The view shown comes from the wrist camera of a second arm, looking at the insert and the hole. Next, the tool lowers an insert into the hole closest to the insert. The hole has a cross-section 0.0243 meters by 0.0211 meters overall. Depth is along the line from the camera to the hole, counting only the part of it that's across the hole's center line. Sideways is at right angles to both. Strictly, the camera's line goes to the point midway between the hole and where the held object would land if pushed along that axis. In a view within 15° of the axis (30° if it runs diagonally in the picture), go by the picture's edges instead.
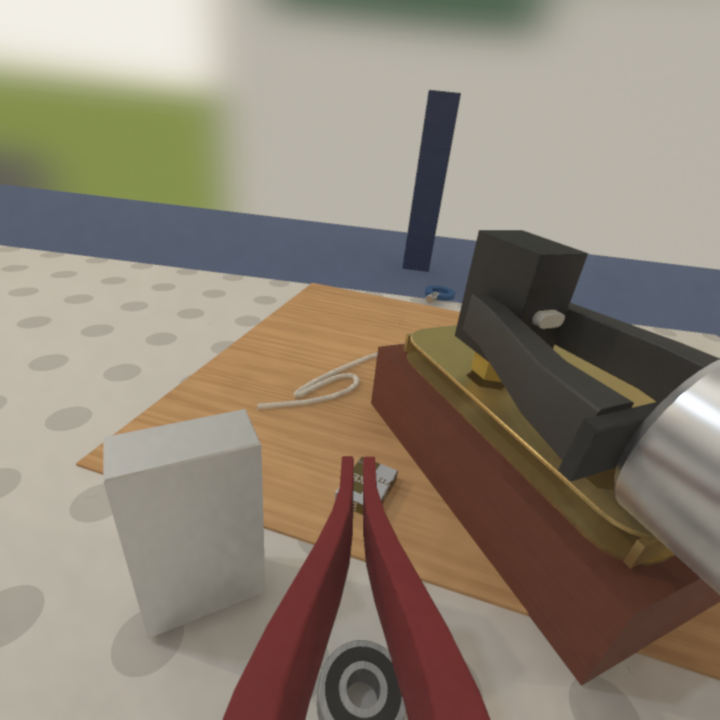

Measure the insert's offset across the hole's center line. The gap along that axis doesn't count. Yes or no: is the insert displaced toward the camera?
No

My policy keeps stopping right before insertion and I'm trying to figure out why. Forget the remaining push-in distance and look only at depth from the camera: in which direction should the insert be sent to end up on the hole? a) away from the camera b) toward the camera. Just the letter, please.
b

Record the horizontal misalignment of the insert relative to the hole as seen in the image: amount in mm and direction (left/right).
1.4 mm right

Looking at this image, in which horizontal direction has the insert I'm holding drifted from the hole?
To the right.

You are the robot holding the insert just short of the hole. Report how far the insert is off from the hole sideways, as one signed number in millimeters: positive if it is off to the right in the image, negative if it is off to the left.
+1.4 mm
